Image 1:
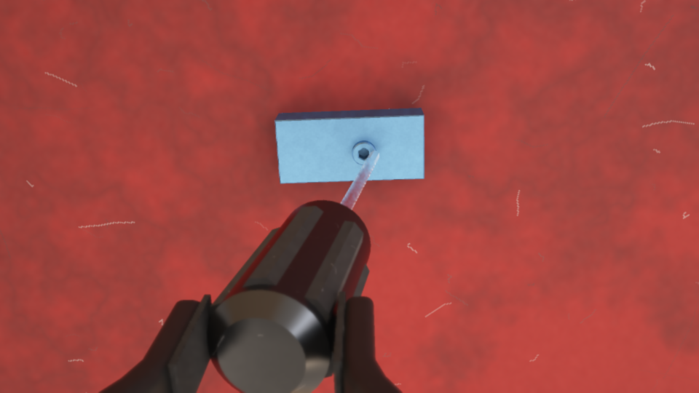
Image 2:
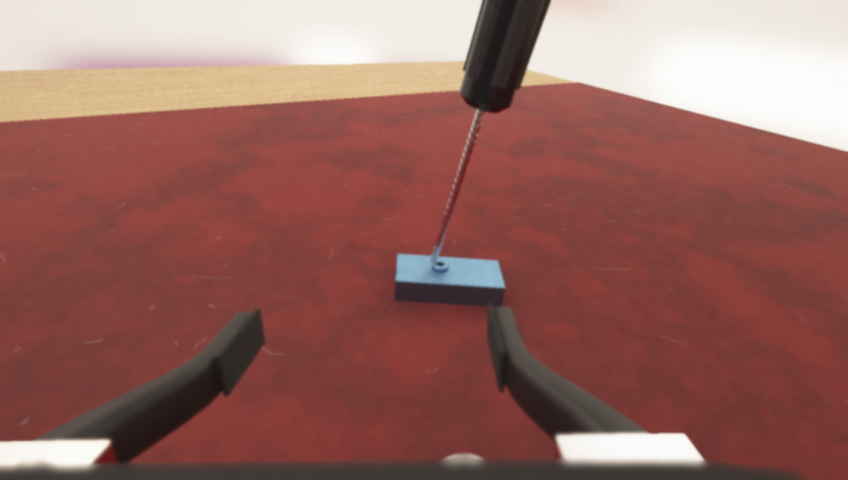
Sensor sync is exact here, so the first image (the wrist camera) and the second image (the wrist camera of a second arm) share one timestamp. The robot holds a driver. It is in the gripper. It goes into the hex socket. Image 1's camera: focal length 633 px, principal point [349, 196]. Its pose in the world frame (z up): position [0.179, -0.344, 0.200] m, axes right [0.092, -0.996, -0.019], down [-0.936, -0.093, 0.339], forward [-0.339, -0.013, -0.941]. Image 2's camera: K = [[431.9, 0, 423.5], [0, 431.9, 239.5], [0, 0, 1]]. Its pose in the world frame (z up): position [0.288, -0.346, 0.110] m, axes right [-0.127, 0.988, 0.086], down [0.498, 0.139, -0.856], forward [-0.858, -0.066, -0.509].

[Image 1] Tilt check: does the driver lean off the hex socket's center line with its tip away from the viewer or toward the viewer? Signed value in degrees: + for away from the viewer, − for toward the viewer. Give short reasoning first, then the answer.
Tip at [374, 154]
50 mm back along its center line: [347, 203]
If it were straight, that would be at [378, 208]
The difference has a component of 5.5 px toward the viewer
At about 3.66 px/mm, that's 5.5 / 3.66 = 1.5 mm
Its rear end leans asin(1.5 / 50) = 2° that way, so its tip points away from the viewer
=> 2
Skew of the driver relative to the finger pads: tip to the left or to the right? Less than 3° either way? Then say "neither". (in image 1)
right
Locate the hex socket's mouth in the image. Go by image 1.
[364, 154]
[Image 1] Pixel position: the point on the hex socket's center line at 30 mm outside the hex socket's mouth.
[364, 183]
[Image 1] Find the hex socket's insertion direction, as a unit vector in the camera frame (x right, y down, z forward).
[0.02, -0.34, 0.94]
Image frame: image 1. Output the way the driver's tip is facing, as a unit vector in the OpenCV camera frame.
[0.18, -0.31, 0.93]
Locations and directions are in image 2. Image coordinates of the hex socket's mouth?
[440, 263]
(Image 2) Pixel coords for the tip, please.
[432, 262]
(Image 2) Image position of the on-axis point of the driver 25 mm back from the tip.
[447, 216]
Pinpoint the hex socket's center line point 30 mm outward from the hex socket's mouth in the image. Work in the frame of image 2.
[447, 205]
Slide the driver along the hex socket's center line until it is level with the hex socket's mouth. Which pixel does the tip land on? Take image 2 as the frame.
[432, 263]
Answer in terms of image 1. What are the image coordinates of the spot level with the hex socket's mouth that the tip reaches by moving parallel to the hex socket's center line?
[374, 154]
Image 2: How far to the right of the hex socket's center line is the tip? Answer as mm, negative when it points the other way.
-3.6
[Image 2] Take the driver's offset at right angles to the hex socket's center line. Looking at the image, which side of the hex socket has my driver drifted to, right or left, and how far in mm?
Left, 3.6 mm
